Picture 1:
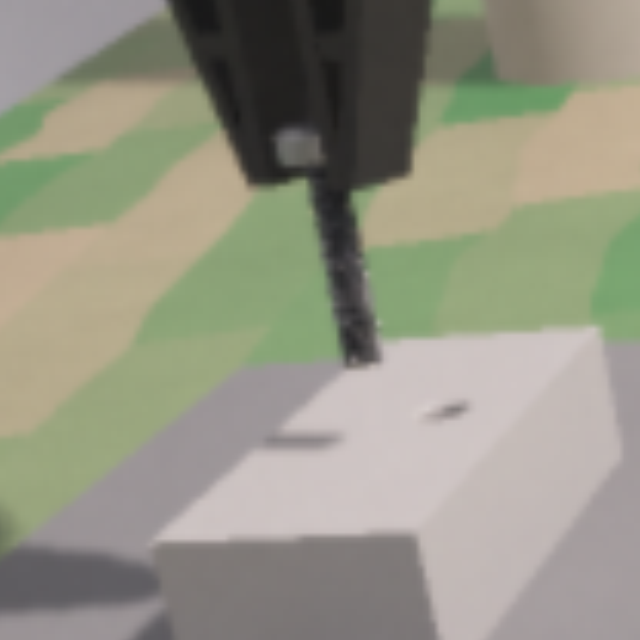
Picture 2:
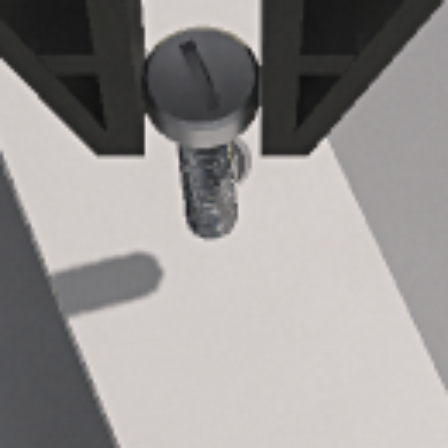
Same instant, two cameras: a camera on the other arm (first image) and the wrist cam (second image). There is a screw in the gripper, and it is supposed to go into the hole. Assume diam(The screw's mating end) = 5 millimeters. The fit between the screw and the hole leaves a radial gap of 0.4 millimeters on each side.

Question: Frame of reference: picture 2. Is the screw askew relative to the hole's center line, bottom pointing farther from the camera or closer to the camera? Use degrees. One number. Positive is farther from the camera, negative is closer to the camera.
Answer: -3
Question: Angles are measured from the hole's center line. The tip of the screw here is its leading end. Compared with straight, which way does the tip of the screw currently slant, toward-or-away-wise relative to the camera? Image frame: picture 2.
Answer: Toward the camera
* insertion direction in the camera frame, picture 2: [0.00, 0.37, 0.93]
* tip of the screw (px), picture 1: (364, 363)
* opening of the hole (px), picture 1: (440, 410)
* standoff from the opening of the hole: 9.5 mm
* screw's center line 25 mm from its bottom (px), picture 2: (201, 91)
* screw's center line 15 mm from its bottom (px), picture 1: (339, 236)
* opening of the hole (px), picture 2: (216, 161)
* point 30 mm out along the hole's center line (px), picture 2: (212, 22)
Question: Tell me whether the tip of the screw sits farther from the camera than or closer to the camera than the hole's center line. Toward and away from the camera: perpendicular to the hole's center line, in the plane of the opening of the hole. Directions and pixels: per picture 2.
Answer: closer
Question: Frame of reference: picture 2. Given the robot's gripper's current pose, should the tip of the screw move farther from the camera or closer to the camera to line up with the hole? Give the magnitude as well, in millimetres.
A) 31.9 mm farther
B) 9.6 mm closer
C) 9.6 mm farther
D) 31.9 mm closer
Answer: C
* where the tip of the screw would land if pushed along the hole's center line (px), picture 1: (381, 439)
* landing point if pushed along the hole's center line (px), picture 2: (213, 251)
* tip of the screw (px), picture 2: (211, 216)
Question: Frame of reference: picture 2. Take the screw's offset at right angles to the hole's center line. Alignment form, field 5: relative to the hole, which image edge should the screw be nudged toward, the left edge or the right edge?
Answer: Right edge
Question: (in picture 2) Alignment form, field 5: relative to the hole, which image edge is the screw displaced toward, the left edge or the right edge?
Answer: Left edge
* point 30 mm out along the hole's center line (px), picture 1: (388, 166)
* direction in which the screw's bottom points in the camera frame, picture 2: [0.02, 0.41, 0.91]
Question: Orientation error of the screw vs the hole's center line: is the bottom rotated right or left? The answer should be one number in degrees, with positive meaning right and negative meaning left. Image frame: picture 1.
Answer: -1
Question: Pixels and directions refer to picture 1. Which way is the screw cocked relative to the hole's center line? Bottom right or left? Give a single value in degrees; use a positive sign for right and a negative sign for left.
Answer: -1
